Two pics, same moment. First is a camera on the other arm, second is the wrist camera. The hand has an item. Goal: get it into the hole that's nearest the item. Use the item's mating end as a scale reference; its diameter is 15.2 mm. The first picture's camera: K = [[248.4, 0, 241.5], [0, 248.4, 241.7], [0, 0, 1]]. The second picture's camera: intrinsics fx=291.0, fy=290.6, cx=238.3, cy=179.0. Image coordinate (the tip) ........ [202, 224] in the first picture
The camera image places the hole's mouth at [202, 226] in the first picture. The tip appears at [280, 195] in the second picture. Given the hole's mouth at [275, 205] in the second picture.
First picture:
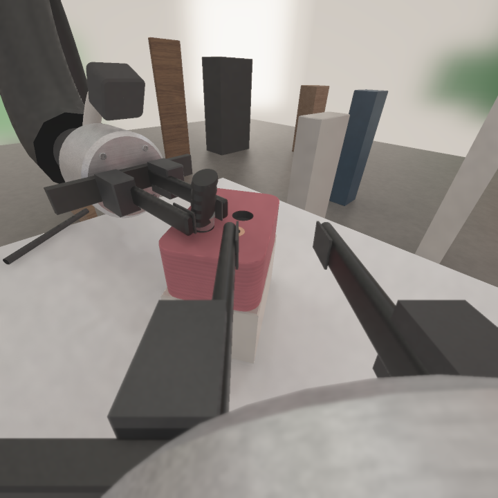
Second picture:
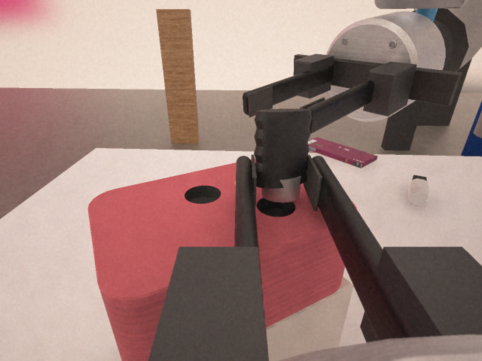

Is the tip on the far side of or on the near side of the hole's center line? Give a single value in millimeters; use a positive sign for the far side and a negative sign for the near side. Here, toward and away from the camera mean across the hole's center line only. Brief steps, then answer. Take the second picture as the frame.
The second picture: tip at [280, 195], hole at [275, 205]
The first picture: tip at [202, 224], hole at [202, 226]
Let g be the gap along the axis, d the offset away from the second picture's camera, and s the offset to the right in the second picture
s ≈ 1.4 mm
In the second picture it looks 4.2 mm out along the axis: 0.84 g + 0.54 d = 4.2
In the first picture it looks 1.6 mm out along the axis: 0.86 g - 0.44 d - 0.26 s = 1.6
Solving: g = 3.5 mm, d = 2.4 mm
Final answer: 2.4
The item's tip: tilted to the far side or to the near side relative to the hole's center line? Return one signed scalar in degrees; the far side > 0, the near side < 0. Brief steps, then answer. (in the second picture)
Tip at [280, 195]
30 mm back along its center line: [283, 119]
If it were straight, that would be at [285, 122]
The difference has a component of 3.9 px to the far side
At about 0.78 px/mm, that's 3.9 / 0.78 = 5.0 mm
Its top leans asin(5.0 / 30) = 10° that way, so its tip points to the near side
Final answer: -10
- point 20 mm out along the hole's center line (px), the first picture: [200, 198]
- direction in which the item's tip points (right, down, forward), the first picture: [-0.15, 0.75, 0.65]
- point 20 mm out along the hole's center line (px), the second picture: [279, 159]
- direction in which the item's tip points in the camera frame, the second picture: [0.00, 0.95, 0.30]
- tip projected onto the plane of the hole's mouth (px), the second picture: [279, 203]
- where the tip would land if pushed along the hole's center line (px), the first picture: [202, 228]
